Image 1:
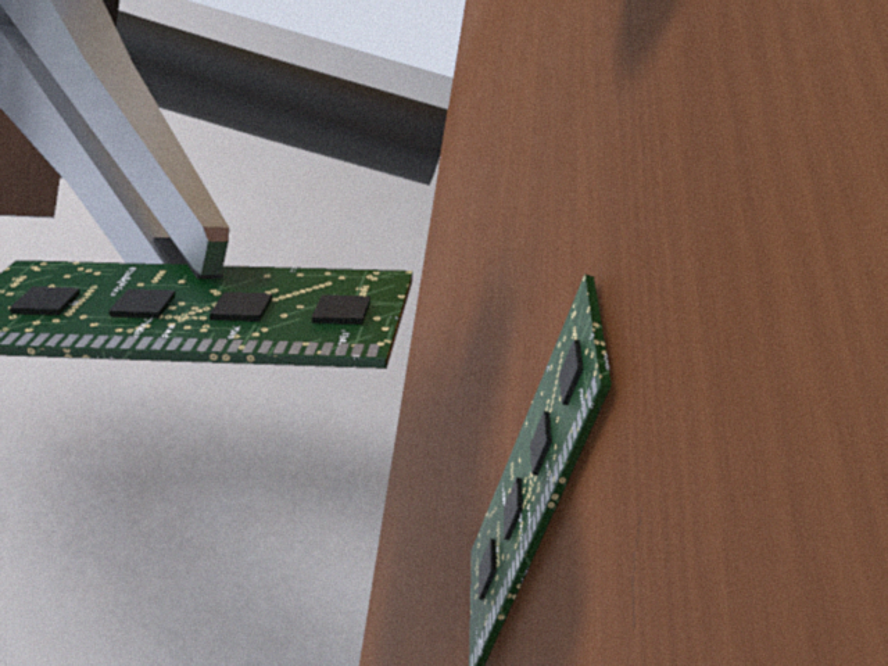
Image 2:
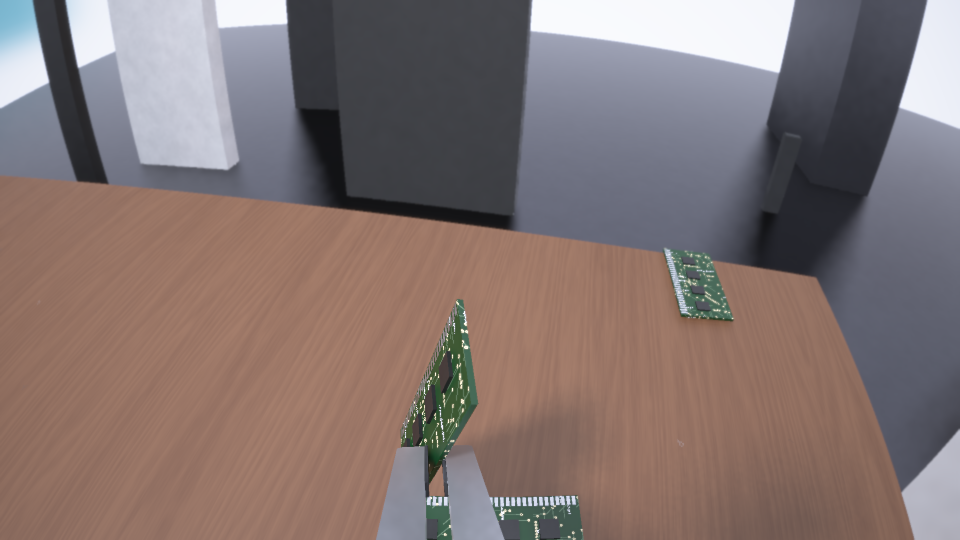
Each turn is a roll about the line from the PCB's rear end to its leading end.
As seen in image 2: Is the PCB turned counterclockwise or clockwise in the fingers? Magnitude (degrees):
16.7° clockwise
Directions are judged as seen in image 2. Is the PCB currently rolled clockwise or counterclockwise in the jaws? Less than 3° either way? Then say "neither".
Clockwise
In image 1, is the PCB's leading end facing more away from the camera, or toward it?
Toward
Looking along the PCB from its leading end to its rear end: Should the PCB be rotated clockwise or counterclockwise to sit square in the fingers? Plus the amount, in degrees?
16.7° clockwise
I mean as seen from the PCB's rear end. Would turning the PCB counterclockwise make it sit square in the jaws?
Yes
